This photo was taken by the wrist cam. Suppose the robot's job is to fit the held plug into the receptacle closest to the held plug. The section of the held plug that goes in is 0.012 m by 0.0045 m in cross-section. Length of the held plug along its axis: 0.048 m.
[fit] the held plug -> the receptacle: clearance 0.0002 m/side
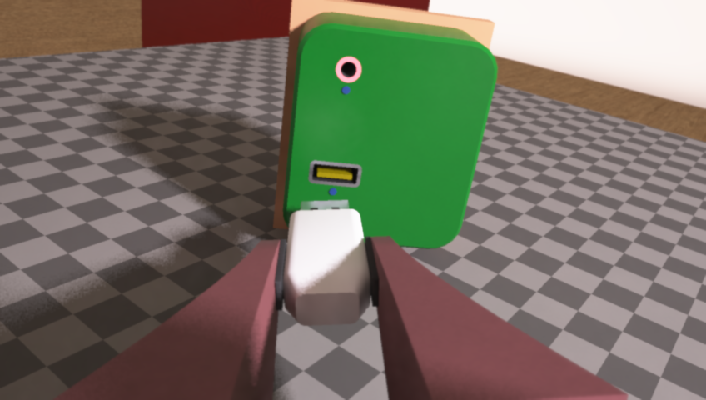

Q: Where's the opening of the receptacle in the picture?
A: [335, 173]

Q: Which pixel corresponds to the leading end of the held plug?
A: [324, 208]

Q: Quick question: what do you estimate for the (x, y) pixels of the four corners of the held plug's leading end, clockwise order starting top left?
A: [300, 201], [348, 199], [348, 215], [301, 217]

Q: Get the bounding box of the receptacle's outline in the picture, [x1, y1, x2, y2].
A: [311, 163, 358, 184]

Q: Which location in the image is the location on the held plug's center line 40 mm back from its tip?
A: [327, 286]

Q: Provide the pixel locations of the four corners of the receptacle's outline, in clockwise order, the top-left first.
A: [313, 163], [358, 168], [356, 184], [311, 179]

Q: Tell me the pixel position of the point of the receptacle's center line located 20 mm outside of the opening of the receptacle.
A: [337, 206]

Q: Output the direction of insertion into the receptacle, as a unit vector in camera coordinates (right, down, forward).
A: [-0.06, -0.43, 0.90]

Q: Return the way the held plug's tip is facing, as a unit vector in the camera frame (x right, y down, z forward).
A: [-0.06, -0.36, 0.93]

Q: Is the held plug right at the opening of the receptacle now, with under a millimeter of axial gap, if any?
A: no

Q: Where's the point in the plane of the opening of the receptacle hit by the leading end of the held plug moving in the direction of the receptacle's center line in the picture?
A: [323, 187]

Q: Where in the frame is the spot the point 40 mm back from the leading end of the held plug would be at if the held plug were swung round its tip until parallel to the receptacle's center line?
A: [328, 299]

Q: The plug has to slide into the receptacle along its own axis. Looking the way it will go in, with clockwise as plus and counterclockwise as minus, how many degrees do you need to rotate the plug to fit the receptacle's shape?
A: +8°

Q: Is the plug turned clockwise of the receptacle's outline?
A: No.

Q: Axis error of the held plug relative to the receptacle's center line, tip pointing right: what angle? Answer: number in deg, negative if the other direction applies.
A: 0

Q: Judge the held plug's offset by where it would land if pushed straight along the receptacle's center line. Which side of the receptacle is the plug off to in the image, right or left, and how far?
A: Left, 3.3 mm

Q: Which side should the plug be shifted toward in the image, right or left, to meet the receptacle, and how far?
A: Right, 3.3 mm

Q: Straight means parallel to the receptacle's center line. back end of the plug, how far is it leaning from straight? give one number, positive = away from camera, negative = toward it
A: -4°

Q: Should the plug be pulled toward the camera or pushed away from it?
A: pulled

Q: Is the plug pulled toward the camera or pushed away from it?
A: pushed
